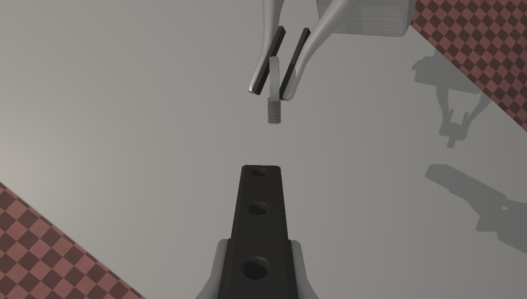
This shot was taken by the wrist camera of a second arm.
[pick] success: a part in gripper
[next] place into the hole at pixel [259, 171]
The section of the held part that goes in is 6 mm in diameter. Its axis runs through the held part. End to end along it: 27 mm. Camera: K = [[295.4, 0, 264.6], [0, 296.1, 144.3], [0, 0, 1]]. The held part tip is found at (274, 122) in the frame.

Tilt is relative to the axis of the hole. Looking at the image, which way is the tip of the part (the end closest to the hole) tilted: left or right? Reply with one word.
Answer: right

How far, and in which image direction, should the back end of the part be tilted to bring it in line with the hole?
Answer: 3° to the right

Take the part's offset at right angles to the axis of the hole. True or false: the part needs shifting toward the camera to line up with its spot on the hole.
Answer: True

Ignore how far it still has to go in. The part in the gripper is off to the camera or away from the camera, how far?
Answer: Away from the camera, 9.7 mm.

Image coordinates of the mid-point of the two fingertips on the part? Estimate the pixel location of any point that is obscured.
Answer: (267, 95)

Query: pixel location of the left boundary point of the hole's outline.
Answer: (251, 171)

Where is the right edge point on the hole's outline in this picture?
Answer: (267, 172)

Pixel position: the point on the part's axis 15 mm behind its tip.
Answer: (274, 88)

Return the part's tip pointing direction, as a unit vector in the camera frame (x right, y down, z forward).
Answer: [0.02, 0.94, 0.35]

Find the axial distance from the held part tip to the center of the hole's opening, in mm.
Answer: 19.3

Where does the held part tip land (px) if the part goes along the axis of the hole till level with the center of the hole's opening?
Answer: (272, 162)
